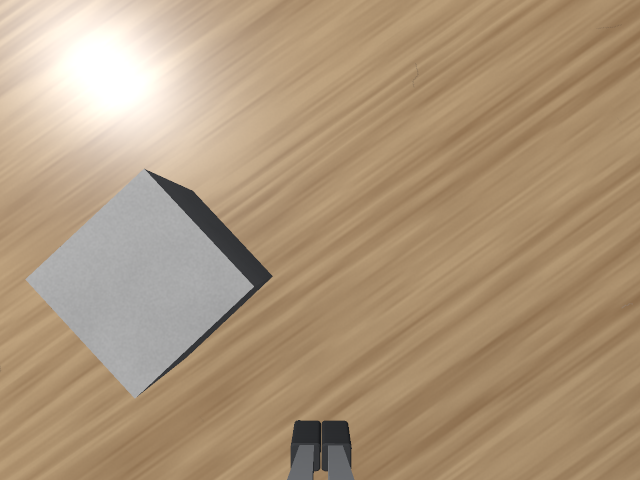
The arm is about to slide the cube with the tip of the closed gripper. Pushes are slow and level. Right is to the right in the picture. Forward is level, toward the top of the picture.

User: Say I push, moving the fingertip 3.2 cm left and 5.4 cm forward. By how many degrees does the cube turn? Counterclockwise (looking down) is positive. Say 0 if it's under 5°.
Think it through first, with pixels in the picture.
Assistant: The push goes from (321, 432) to (223, 263).
In the picture, it goes mostly up.
The center of mass is at (168, 277). Projected to the push's height, it's at (176, 276).
The push's line passes right of the center of mass.
Pushing up, right of the center of mass, turns it counterclockwise.
Answer: 28
